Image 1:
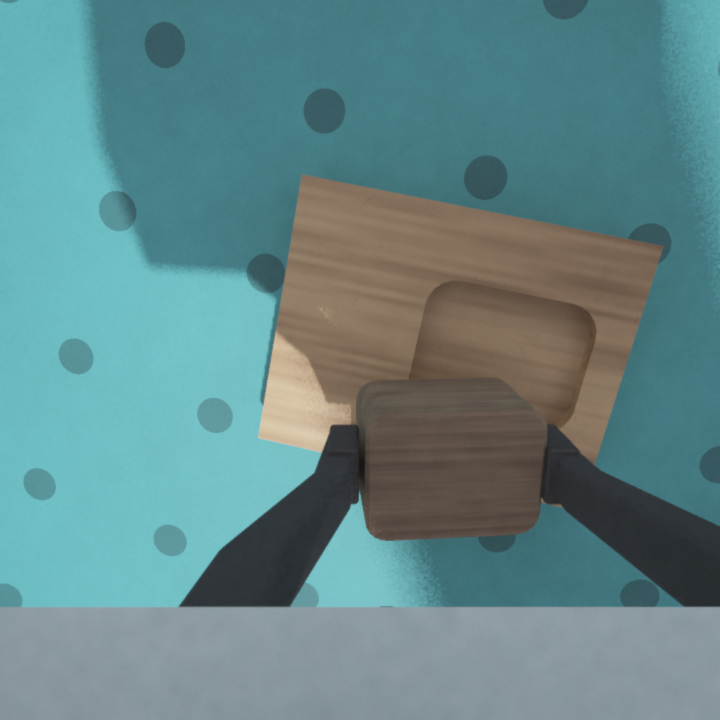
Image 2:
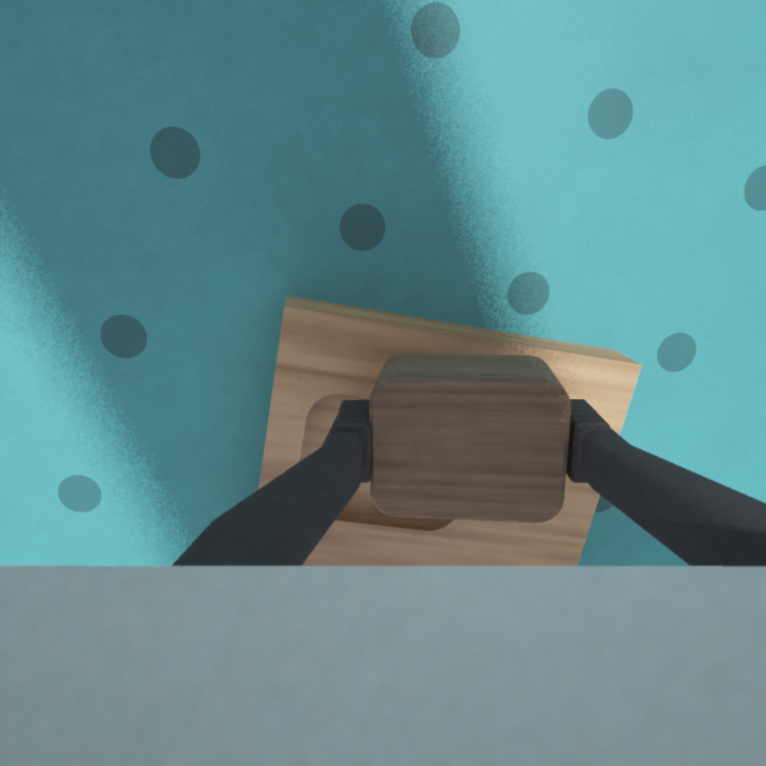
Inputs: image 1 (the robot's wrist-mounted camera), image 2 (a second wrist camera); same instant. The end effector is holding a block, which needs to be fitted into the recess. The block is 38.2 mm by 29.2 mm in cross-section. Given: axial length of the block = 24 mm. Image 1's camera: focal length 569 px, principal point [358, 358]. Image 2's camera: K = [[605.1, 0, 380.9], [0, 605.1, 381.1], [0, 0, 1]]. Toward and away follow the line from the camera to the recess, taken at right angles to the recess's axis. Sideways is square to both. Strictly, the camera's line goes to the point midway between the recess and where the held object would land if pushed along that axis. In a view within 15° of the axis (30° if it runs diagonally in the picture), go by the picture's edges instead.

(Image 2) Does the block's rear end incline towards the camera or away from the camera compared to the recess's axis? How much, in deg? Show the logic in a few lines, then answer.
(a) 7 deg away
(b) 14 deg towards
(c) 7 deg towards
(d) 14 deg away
If it were straight, the block would be seen about 25° from end-on
It's seen about 18° from end-on
Its rear end leans 25 - 18 = 7° towards the camera, so its leading end points away from the camera
Answer: c

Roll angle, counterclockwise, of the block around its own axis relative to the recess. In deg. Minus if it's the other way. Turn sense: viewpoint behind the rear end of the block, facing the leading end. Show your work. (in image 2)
Across its leading end, its midline runs from [385, 413] to [544, 416]
Matched to the recess, that would run from [386, 398] to [541, 431]
So it's rolled about 11° counterclockwise
Answer: 11

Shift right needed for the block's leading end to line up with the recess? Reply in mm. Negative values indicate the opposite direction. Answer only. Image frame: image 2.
-22.0

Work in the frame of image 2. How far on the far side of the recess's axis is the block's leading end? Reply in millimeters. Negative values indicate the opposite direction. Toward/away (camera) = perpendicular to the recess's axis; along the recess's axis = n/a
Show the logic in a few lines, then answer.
Image 2: leading end at [463, 415], recess at [386, 465]
Image 1: leading end at [432, 433], recess at [500, 358]
Let g be the gap along the axis, d the offset away from image 2's camera, and s the offset to the right in image 2
s ≈ 22.0 mm
In image 2 it looks -7.3 mm out along the axis: 0.44 g + 0.88 d - 0.14 s = -7.3
In image 1 it looks 7.4 mm out along the axis: 0.25 g - 0.94 d - 0.23 s = 7.4
Solving: g = 11.0 mm, d = -10.3 mm
Answer: -10.3

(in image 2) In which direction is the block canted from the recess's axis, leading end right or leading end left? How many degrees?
Right, 9 deg
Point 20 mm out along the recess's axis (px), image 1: [512, 377]
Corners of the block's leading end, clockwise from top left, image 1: [359, 382], [507, 379], [500, 481], [359, 486]
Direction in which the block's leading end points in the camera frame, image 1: [-0.09, -0.26, 0.96]
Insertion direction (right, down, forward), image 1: [0.11, -0.21, 0.97]
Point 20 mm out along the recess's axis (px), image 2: [394, 504]
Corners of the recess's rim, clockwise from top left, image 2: [311, 389], [483, 414], [453, 534], [290, 515]
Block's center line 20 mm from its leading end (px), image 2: [466, 446]
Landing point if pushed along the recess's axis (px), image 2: [453, 399]
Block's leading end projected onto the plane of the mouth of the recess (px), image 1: [431, 419]

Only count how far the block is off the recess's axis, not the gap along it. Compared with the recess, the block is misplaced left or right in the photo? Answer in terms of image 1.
Left

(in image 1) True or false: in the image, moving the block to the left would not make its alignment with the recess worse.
False

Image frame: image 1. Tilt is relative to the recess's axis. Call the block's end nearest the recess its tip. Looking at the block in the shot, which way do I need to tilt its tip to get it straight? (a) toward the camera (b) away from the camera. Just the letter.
b
